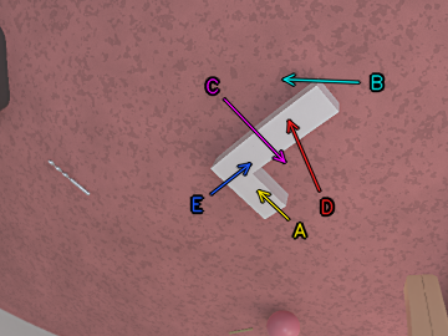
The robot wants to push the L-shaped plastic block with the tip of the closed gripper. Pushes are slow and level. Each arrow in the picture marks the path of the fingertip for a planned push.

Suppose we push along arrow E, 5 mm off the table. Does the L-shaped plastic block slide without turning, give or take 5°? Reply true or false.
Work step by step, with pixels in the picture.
The push goes from [211, 194] to [249, 164].
In the picture, it goes mostly right.
The center of mass is at [268, 152].
The push's line passes through the center of mass.
Pushing right, through the center of mass, slides it with almost no turn.
Answer: true
